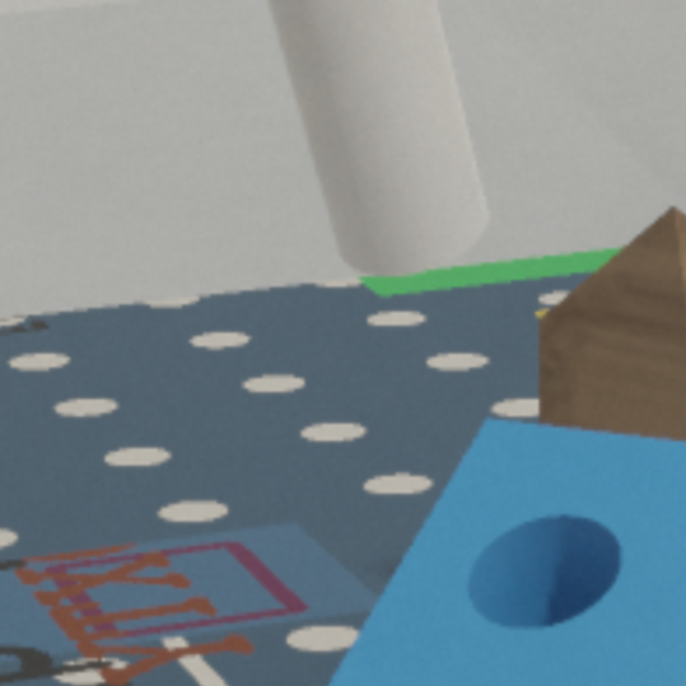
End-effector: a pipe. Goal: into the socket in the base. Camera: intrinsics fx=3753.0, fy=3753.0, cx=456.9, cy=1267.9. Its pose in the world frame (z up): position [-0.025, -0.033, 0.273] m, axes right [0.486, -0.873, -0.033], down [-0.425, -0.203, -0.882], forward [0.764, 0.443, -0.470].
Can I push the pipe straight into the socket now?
Not yet. Swing the pipe's tail end 3.3° left and 3.7° towards the camera, pivoting on its tip. Shift the pipe 1.3 mm right and 0.5 mm towards the camera. Then guide it straight in.

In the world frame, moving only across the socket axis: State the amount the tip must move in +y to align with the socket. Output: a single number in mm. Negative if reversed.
-1.4

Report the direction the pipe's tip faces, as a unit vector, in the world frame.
[0.39, 0.01, -0.92]

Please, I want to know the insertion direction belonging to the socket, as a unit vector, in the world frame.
[0.47, 0.00, -0.88]

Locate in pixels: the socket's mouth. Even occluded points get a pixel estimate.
[544, 571]

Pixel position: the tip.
[412, 229]

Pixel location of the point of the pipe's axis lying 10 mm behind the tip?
[381, 113]

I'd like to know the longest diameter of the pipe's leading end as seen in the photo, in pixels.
155

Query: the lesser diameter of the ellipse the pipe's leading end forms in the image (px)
86

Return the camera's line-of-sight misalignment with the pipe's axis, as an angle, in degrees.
57.6

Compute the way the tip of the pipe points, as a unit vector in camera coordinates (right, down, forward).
[0.22, 0.64, 0.74]

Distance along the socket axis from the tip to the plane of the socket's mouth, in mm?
35.6 mm

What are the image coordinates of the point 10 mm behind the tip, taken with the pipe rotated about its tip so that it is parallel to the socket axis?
[375, 120]

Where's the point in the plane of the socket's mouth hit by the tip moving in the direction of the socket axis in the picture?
[528, 572]
